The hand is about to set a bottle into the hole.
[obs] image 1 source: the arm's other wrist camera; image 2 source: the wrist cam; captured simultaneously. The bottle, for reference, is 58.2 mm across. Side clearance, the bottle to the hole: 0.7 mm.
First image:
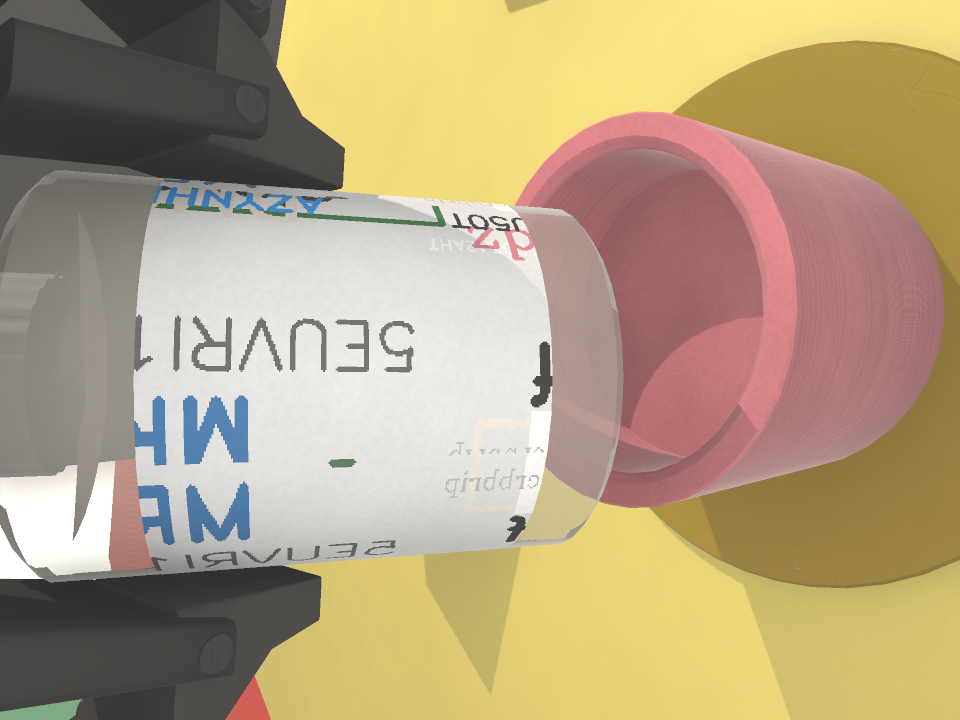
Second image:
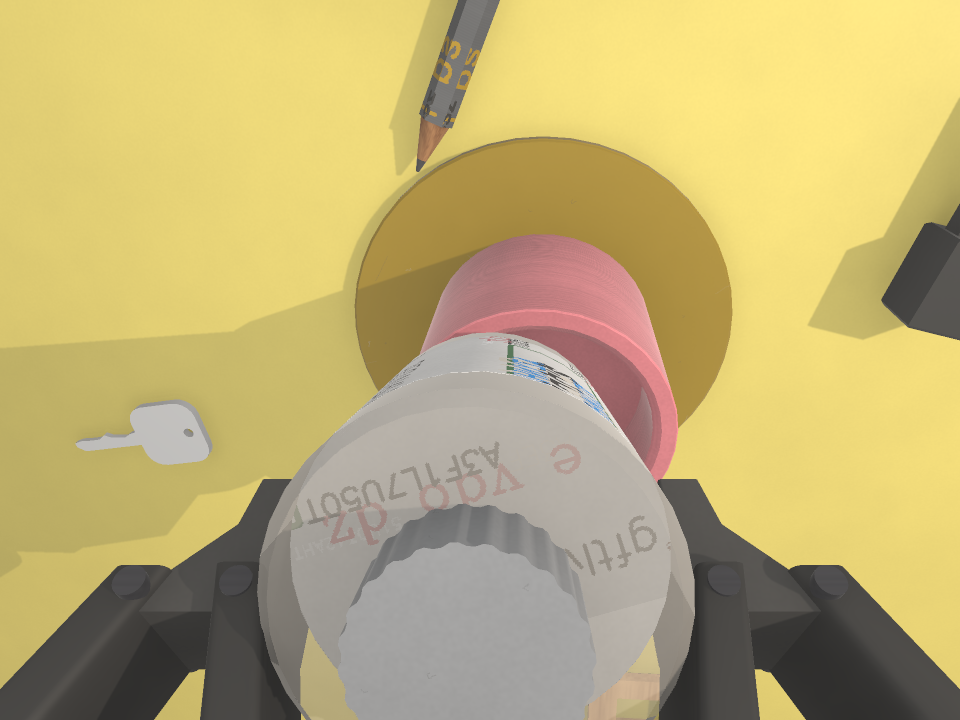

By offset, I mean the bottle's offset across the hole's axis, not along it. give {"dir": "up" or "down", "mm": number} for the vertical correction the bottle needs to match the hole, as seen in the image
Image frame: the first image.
{"dir": "up", "mm": 11.1}
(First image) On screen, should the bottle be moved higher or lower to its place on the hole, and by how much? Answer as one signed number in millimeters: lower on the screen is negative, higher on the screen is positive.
+11.1 mm
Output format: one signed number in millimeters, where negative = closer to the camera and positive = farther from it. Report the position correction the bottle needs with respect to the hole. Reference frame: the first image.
-3.0
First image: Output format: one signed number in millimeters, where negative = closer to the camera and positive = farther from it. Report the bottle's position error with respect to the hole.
3.0
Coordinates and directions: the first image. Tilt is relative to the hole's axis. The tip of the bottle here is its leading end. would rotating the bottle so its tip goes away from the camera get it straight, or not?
yes
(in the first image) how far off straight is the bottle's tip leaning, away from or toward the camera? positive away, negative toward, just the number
-21°
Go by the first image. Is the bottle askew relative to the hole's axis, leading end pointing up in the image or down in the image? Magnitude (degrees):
down, 2°
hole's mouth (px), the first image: x=606, y=313
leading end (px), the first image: x=549, y=375
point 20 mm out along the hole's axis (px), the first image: x=524, y=311
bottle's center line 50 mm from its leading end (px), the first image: x=254, y=375
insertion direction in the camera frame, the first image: [0.80, -0.03, 0.61]
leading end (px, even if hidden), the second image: x=490, y=450
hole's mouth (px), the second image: x=536, y=435
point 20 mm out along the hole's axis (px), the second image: x=534, y=484
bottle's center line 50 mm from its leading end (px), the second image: x=481, y=530
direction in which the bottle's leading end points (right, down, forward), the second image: [0.05, -0.14, 0.99]
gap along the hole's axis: 11.9 mm
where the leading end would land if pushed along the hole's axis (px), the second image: x=494, y=423
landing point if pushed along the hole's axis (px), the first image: x=595, y=372
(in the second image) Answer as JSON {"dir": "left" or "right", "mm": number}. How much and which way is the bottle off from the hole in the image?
{"dir": "left", "mm": 11.2}
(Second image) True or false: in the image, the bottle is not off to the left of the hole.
False
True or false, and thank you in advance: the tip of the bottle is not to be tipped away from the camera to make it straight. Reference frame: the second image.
True
